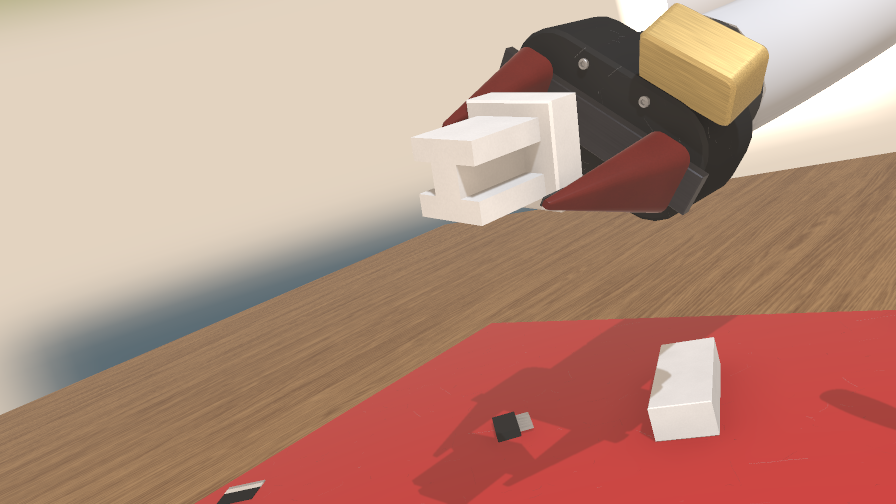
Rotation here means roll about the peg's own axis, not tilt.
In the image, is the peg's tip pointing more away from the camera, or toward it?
toward
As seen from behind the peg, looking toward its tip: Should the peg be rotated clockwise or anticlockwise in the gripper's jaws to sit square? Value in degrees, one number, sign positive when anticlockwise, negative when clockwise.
+30
